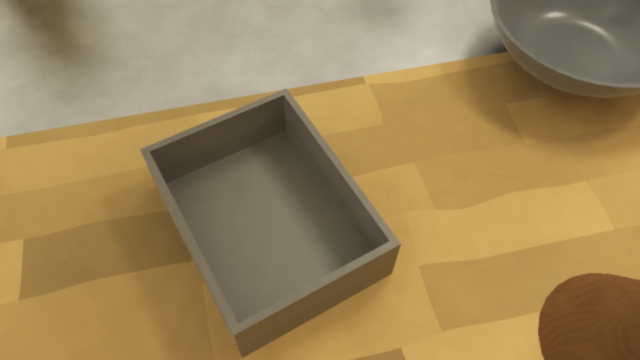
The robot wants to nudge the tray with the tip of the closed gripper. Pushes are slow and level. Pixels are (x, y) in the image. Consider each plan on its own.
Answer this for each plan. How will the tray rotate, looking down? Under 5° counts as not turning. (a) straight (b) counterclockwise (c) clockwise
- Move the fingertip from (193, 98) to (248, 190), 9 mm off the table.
a
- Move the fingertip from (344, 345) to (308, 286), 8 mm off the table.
a
